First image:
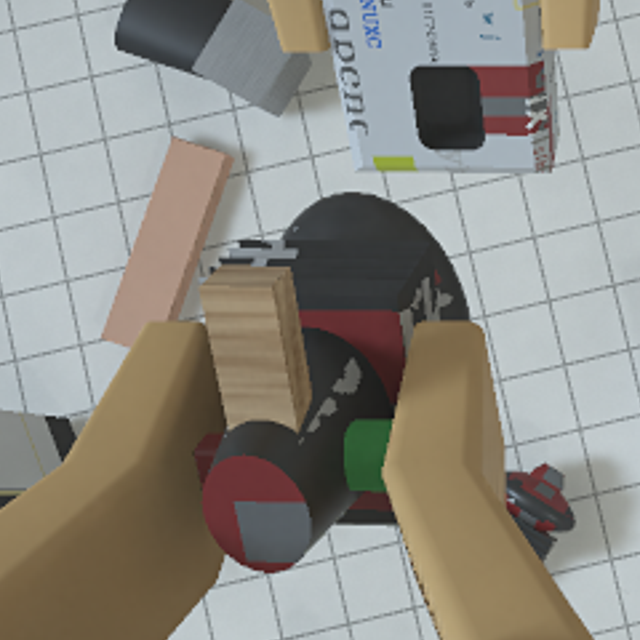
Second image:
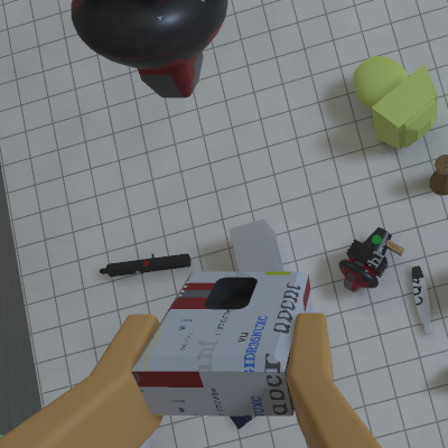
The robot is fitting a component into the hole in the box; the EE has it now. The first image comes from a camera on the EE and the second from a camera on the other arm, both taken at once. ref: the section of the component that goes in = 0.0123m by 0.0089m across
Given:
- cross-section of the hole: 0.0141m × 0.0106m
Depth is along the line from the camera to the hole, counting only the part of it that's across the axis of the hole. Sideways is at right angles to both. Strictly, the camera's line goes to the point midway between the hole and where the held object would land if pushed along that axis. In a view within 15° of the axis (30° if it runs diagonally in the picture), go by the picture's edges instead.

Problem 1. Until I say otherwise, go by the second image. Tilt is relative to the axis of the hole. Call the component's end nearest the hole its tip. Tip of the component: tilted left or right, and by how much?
Right by 3°
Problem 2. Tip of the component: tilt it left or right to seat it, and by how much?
Left by 3°
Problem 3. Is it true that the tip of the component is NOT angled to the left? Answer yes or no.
yes
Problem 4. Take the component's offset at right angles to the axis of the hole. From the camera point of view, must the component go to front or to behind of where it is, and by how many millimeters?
To front, 3 mm
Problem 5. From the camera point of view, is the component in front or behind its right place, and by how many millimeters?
Behind, 3 mm
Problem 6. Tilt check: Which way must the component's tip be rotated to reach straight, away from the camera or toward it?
The tip must be rotated 11° toward the camera.
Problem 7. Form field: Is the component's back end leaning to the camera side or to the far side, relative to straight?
The back end leans 11° to the camera side.
